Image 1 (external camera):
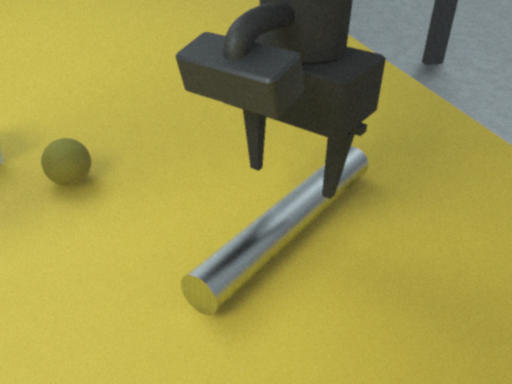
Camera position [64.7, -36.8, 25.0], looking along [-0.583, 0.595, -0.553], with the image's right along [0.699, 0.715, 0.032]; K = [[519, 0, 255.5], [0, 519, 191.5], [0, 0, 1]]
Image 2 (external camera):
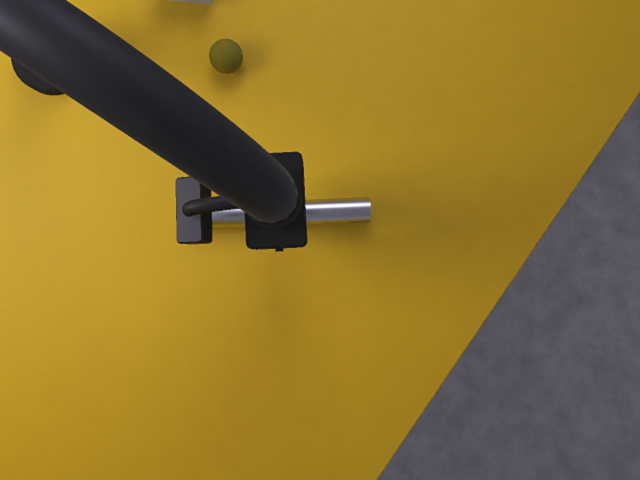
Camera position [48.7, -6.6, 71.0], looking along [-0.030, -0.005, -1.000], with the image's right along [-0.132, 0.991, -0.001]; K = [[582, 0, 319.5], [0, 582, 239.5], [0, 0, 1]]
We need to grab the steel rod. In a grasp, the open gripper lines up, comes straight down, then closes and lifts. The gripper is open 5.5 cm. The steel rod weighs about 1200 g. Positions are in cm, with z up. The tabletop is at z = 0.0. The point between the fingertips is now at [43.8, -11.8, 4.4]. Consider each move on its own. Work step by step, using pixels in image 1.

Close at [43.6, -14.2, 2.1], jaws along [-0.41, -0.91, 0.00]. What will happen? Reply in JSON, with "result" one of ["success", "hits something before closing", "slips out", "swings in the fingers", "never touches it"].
Open fingertips: [230, 226] and [300, 212]
Their height above the table: 2.1 cm
Way in: a finger hits the steel rod at [300, 202].
Answer: {"result": "hits something before closing"}

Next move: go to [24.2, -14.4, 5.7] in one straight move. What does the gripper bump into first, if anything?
Path of the gripper's tip: [290, 181] to [115, 94]
Height above the table: 4.4 cm to 5.7 cm
Nothing is in the way.
Answer: Nothing

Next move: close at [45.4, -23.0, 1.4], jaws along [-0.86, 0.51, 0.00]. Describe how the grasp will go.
Open fingertips: [180, 267] and [192, 329]
Their height above the table: 1.4 cm
Way in: clear.
The fingers overlap it by 1.4 cm from their tips.
They only catch its edge, so the first finger pushes it aside.
Answer: A finger catches its edge, and pushes it aside.

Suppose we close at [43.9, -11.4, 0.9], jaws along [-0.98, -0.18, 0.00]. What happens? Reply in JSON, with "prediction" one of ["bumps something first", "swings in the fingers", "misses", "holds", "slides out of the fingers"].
Open fingertips: [264, 205] and [324, 231]
Their height above the table: 0.9 cm
Way in: clear.
The fingers overlap it by 2.1 cm from their tips.
Width at the pads: 2.9 cm
Once gripped, the pads press on it head-on.
Weight: about 1200 g
Center of mass: [289, 216], 0.6 cm horizontally from the middle of where it's gripped
The pads can hold that.
Answer: {"prediction": "holds"}

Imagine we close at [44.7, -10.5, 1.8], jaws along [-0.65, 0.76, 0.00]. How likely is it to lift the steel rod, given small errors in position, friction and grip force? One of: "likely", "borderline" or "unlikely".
Open fingertips: [308, 230] and [308, 189]
Their height above the table: 1.8 cm
Way in: a finger hits the steel rod at [312, 178].
Answer: unlikely

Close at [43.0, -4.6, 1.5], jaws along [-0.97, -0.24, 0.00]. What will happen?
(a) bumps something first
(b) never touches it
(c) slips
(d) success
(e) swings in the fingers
Open fingertips: [310, 167] and [369, 187]
Their height above the table: 1.5 cm
Way in: clear.
The fingers overlap it by 1.5 cm from their tips.
Width at the pads: 3.0 cm
Once gripped, the pads press on it about 5° from head-on.
Weight: about 1200 g
Center of mass: [289, 216], 7.5 cm horizontally from the middle of where it's gripped
That's more twist than the pads can resist.
Answer: e

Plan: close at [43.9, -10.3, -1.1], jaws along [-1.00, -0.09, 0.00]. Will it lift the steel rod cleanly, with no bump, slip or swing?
Open fingertips: [273, 219] and [327, 247]
Their height above the table: -1.1 cm
Way in: a finger hits the table at [272, 210].
Answer: No
